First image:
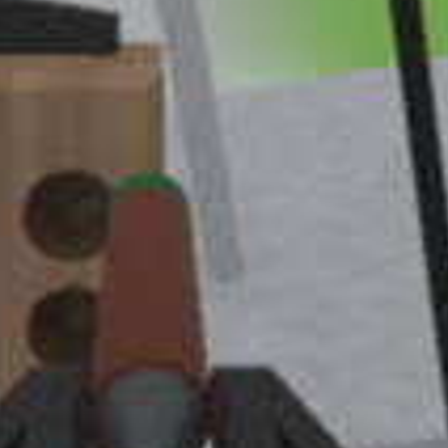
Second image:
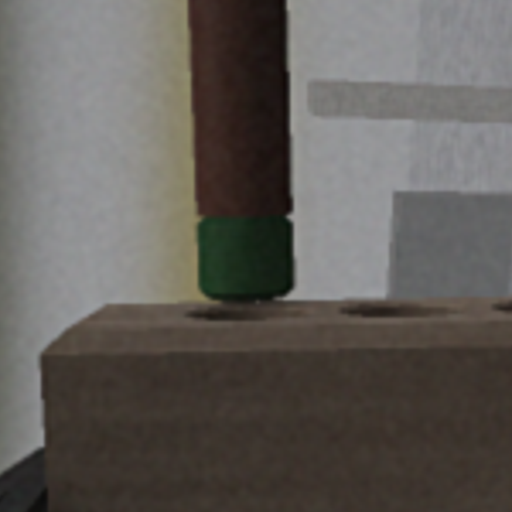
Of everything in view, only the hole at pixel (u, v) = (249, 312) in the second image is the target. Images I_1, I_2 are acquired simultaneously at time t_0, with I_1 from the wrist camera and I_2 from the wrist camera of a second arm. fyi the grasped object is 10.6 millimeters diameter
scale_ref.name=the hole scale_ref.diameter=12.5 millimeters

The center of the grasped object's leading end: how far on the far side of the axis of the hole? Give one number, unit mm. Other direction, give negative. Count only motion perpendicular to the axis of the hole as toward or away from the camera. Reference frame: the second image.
10.2

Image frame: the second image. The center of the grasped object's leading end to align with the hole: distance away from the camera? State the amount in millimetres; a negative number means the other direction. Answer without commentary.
-10.2

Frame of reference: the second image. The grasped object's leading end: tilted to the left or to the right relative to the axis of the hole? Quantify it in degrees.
0°

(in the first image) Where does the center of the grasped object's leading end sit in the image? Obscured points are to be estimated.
(149, 210)

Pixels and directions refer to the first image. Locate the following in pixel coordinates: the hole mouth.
(71, 218)

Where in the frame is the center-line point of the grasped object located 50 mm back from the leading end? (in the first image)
(150, 330)

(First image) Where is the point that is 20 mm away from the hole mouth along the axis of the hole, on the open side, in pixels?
(63, 259)

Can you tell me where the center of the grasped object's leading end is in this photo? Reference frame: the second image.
(247, 297)

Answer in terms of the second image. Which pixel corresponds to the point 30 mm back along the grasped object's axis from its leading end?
(238, 18)

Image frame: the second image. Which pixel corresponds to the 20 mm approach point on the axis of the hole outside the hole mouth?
(243, 115)

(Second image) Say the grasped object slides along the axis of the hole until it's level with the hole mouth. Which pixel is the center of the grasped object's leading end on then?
(247, 301)

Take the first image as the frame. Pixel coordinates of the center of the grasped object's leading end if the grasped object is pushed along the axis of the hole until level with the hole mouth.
(149, 209)
